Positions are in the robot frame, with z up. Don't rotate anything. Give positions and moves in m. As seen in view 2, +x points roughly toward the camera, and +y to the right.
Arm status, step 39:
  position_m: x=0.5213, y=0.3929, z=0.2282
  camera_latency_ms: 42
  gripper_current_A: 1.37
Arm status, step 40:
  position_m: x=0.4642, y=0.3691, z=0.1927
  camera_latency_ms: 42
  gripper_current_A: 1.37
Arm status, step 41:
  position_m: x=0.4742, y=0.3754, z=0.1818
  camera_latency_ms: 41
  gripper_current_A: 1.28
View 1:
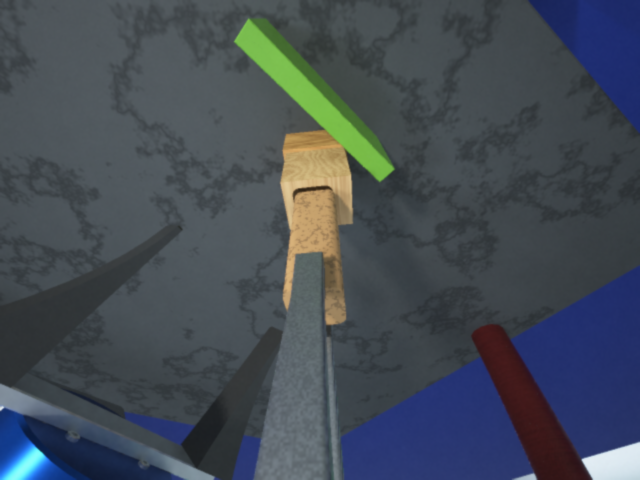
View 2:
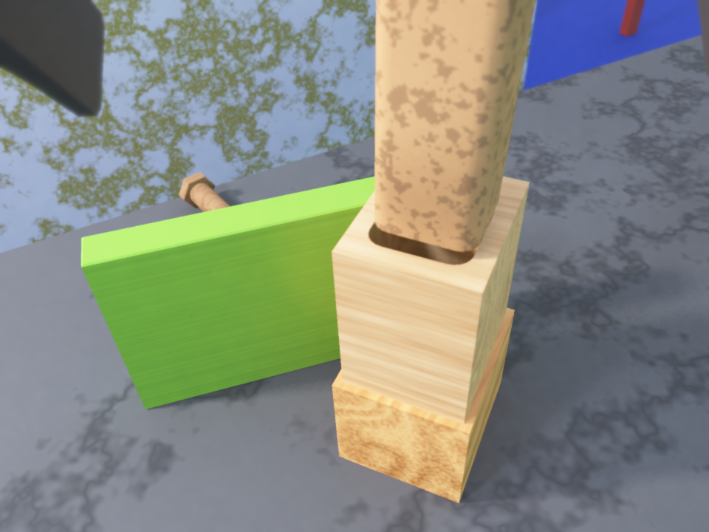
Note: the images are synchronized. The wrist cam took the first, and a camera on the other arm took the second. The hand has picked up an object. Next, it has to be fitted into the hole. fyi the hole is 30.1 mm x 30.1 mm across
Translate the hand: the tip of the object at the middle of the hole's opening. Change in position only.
x=0.0011, y=-0.0016, z=-0.0040
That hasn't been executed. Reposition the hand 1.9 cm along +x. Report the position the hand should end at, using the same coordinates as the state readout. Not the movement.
x=0.4932, y=0.3754, z=0.1818
